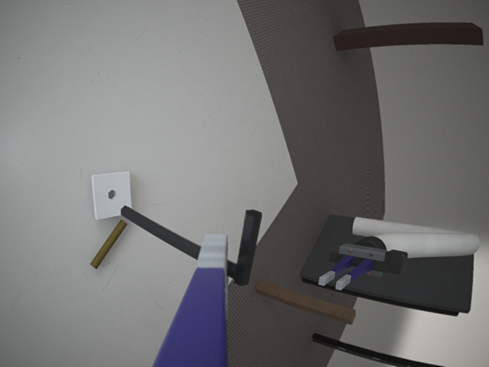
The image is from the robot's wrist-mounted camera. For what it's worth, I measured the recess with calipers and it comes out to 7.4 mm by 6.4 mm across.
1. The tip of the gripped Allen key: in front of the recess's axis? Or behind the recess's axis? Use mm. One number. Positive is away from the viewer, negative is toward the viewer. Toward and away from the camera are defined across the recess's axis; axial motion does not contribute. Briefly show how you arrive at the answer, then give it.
Tip at (124, 210), recess at (112, 194)
Gap along the axis ≈ 39.6 mm
Pushed straight in, it lands at (100, 200)
Its miss has a component of 9.7 px toward the viewer
Scale that way ≈ 1.3 px/mm
Offset = 9.7 / 1.3 = 7.5 mm
Answer: -7.5

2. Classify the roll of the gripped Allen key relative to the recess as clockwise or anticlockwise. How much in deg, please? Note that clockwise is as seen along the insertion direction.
Can't tell exactly from this view: probably between 20° clockwise and 8° anticlockwise. I'd look again from closer, or from another side.

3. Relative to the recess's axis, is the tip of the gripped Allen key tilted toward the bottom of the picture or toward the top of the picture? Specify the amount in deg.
up, 7°

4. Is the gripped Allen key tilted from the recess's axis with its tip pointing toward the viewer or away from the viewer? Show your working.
Tip at (124, 210)
50 mm back along its center line: (190, 248)
If it were straight, that would be at (177, 230)
The difference has a component of 19.8 px away from the viewer
At about 1.75 px/mm, that's 19.8 / 1.75 = 11.3 mm
Its tail end leans asin(11.3 / 50) = 13° that way, so its tip points toward the viewer
Answer: toward
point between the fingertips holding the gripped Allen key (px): (216, 257)
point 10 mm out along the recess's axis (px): (118, 196)
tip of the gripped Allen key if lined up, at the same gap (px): (138, 203)
